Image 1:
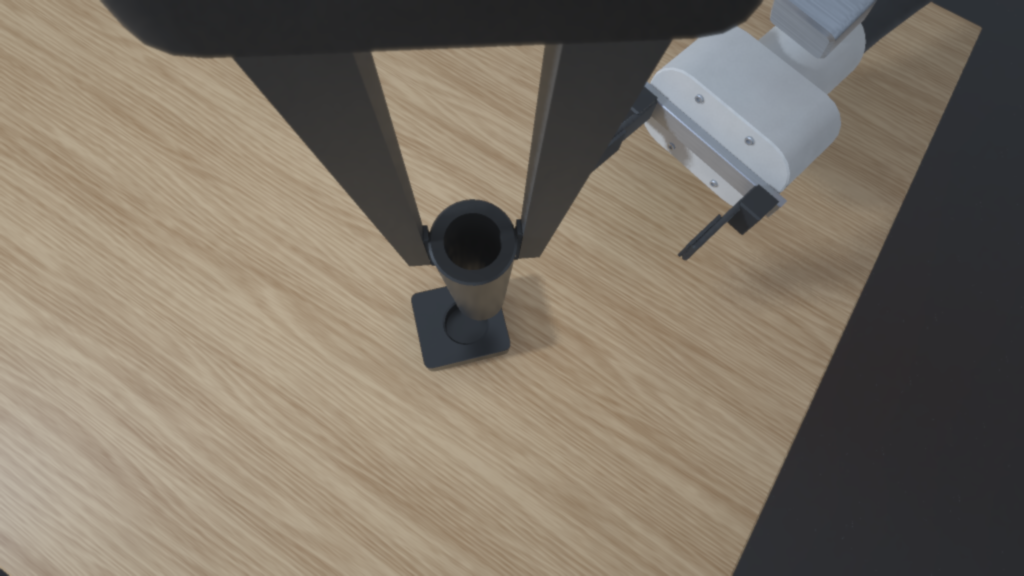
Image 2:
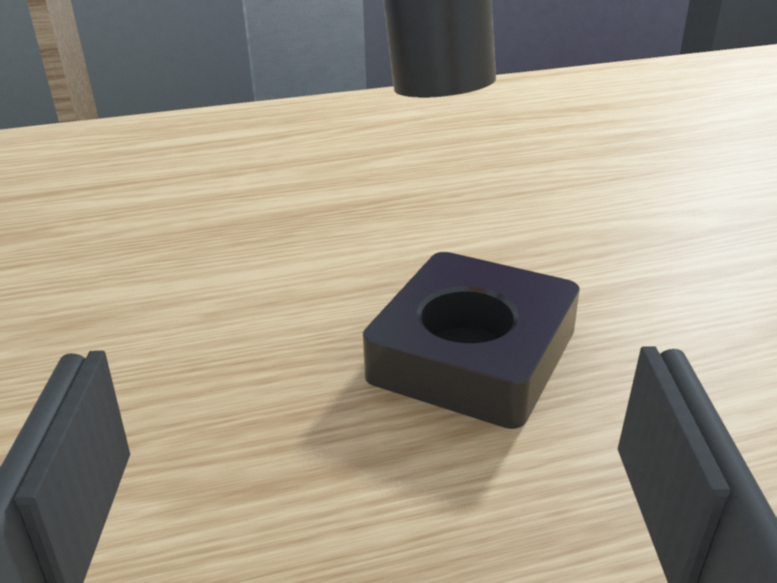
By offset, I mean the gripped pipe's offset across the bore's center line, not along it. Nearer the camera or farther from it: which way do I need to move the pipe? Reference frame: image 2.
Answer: Farther from it.

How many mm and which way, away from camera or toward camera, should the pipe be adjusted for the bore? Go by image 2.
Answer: 6.4 mm away from the camera.

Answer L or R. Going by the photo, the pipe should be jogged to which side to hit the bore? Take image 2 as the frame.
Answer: R

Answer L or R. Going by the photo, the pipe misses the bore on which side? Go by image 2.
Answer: L

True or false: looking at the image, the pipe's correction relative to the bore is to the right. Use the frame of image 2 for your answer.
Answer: True

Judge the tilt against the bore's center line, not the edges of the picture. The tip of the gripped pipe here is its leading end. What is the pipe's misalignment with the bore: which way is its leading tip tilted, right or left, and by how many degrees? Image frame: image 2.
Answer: Right, 6.1 degrees

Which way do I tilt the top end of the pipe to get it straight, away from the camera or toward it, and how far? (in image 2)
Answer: Toward the camera, 4.6 degrees

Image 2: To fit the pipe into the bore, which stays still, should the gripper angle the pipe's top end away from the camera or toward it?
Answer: Angle the top end 4.6 degrees toward the camera.
